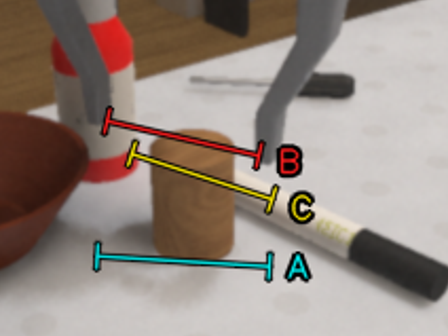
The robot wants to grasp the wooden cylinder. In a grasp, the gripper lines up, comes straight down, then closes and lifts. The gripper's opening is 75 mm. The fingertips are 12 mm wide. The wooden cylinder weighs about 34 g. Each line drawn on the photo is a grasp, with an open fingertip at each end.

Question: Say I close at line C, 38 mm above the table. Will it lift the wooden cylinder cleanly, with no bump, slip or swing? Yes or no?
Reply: Yes
